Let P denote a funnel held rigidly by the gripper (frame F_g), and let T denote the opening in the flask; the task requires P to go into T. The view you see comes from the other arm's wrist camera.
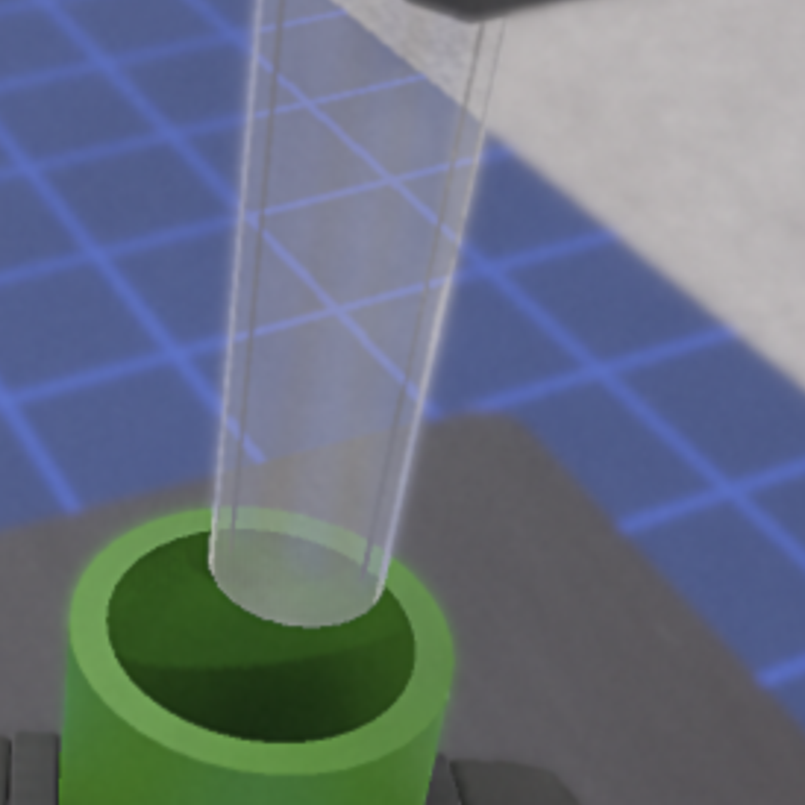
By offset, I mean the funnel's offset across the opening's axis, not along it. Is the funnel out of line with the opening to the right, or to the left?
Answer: right

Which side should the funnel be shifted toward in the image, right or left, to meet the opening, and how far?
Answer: Left, 1.2 mm

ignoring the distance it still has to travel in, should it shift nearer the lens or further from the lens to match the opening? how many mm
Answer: nearer the lens, 1.5 mm

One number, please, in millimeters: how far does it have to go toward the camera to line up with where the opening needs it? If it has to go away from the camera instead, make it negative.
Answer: +1.5 mm
